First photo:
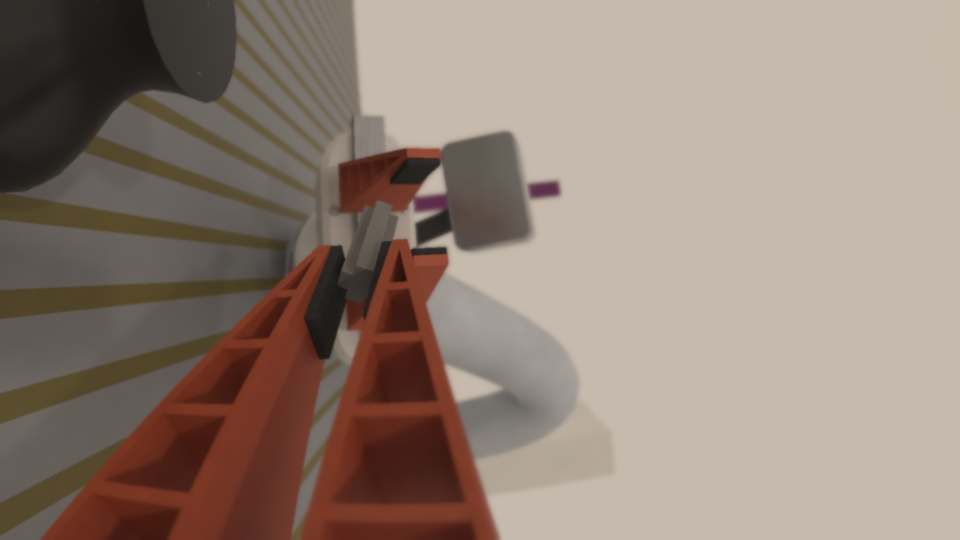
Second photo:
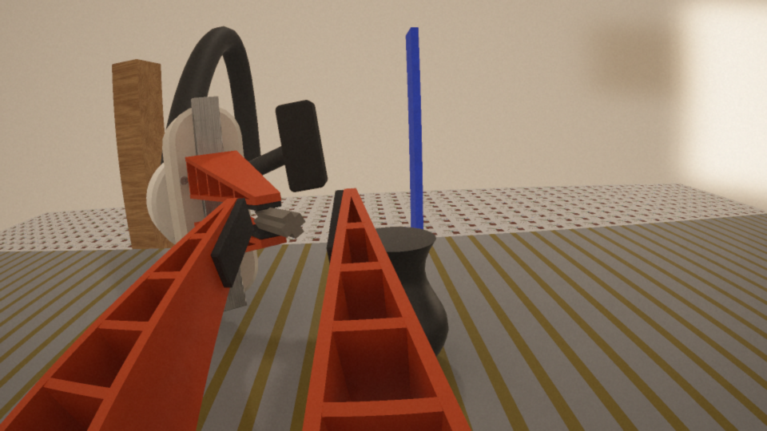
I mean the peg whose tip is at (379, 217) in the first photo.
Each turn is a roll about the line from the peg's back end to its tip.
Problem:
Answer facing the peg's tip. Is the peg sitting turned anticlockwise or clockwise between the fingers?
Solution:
Anticlockwise
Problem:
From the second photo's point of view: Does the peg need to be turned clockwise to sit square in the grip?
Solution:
Yes
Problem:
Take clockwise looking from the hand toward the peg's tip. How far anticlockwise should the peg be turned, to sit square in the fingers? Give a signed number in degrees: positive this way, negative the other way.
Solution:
27.3
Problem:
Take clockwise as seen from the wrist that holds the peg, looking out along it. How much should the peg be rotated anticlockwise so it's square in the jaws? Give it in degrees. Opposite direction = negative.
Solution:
27.3
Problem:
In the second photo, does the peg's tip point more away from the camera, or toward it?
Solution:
Toward
